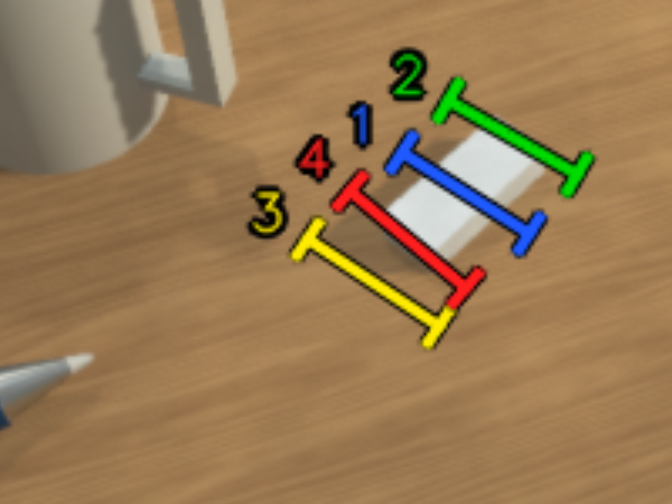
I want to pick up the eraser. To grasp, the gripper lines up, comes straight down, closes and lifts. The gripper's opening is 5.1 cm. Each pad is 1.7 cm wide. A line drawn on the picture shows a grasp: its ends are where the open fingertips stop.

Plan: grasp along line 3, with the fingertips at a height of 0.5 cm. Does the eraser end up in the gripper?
No
